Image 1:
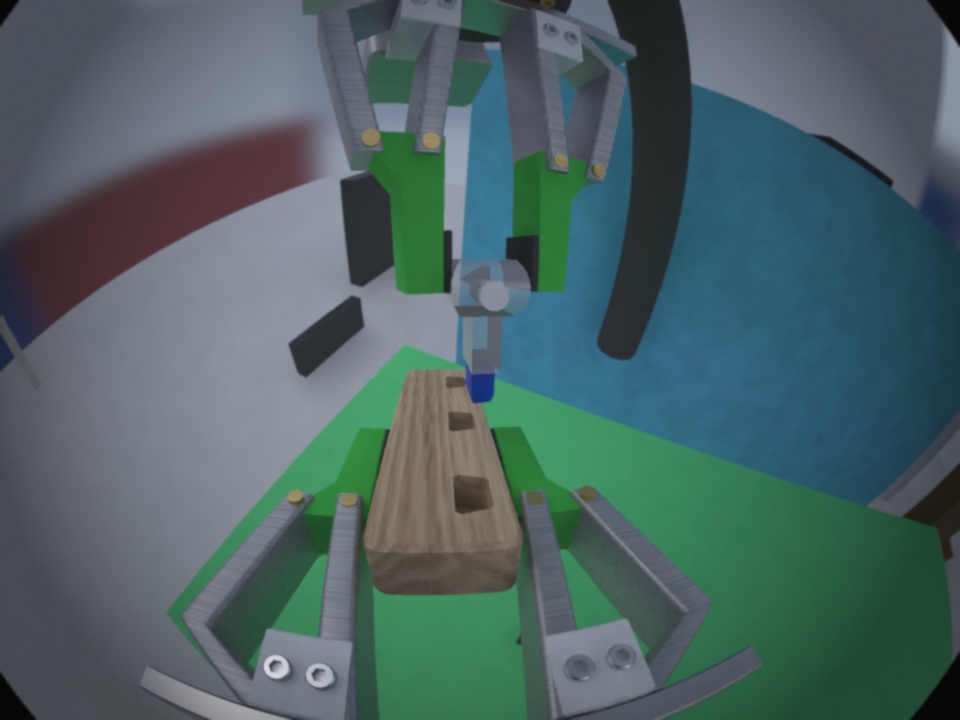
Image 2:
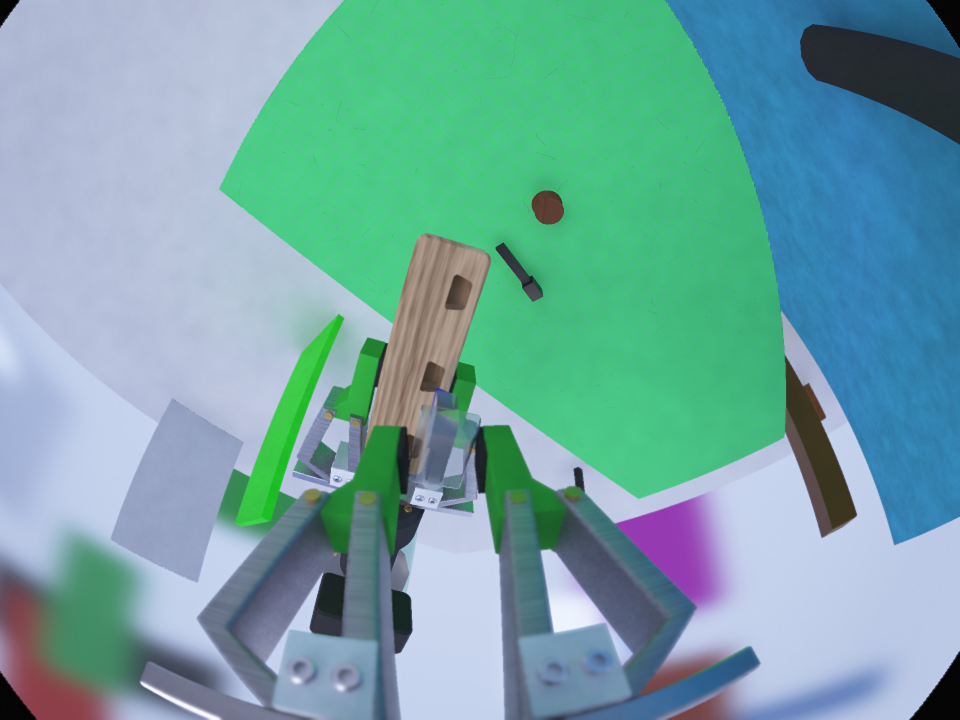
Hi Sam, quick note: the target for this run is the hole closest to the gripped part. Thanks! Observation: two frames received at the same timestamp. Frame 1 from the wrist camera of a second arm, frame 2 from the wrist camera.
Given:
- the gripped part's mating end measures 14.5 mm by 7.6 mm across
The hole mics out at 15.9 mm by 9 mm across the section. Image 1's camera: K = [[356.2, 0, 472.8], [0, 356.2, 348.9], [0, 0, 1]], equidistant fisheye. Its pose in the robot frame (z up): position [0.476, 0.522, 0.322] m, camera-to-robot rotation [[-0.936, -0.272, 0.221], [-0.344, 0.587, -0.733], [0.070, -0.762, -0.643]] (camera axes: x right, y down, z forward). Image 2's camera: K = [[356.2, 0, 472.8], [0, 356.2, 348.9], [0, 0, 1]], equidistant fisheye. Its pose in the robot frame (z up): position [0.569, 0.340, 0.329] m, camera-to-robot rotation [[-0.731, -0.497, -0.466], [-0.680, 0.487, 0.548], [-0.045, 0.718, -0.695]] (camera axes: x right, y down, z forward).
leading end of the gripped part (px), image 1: (479, 396)
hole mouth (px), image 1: (461, 420)
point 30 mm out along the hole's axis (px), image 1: (462, 334)
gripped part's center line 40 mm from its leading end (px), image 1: (481, 269)
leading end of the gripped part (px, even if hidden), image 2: (441, 400)
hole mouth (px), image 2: (432, 378)
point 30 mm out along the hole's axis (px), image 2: (432, 410)
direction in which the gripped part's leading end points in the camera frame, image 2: [-0.08, -0.36, 0.93]
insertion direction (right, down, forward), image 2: [-0.09, -0.35, 0.93]
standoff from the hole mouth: 10.8 mm
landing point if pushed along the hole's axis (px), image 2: (441, 389)
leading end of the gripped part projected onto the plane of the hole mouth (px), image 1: (478, 426)
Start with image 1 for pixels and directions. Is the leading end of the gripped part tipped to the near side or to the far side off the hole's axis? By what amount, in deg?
far side, 0.7 degrees
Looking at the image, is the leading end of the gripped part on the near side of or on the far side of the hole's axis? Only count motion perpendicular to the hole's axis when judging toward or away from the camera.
near side
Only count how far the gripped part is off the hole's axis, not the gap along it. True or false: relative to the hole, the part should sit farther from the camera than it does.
True
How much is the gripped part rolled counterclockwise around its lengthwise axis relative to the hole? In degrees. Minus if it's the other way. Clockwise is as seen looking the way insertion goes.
3.4
